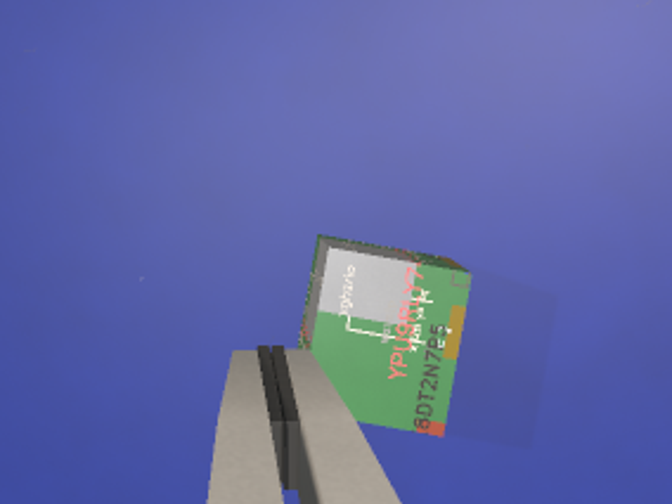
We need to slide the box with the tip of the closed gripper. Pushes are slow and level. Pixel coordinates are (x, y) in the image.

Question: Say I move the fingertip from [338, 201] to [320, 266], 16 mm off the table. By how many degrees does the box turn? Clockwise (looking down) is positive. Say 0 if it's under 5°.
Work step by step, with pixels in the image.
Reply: In the image, it goes mostly down.
The center of mass is at [377, 330].
The push's line passes left of the center of mass.
Pushing down, left of the center of mass, turns it counterclockwise.
Answer: -16
